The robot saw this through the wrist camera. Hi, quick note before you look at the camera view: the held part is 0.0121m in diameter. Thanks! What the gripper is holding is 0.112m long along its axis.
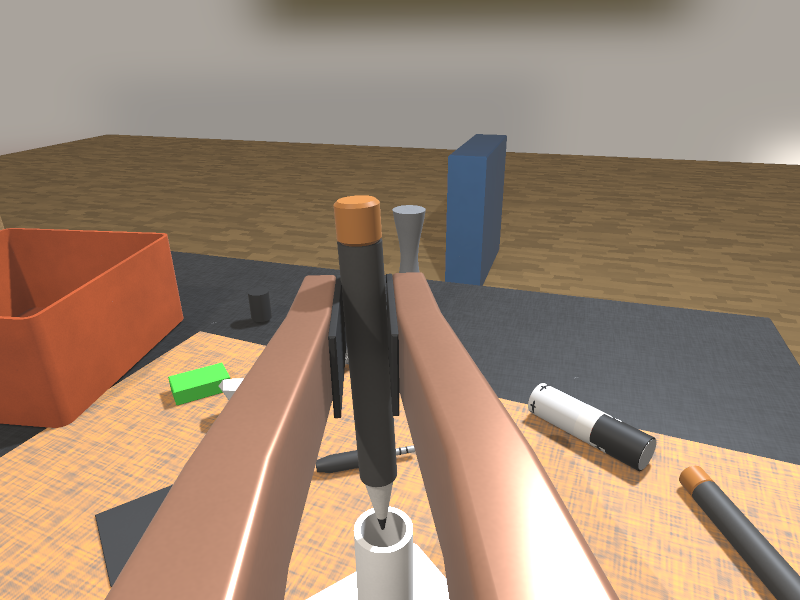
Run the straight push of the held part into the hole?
Not yet. Swing the held part's back end 2.2° right and 2.4° to the near side, pivoting on its lower end. Then slide it straight in.
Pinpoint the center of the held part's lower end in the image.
(382, 528)
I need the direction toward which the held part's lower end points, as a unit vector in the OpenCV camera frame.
[0.05, 0.92, 0.38]
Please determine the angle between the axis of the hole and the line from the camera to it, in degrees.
43.0
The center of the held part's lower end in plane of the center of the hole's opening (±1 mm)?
yes
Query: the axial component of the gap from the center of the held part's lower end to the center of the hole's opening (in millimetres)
0.2
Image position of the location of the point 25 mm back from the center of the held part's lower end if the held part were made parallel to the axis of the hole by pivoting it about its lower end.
(381, 470)
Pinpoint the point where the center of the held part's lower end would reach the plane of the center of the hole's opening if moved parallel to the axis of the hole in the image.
(382, 528)
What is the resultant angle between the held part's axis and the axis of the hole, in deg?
3.2
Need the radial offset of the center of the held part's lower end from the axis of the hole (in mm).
0.3
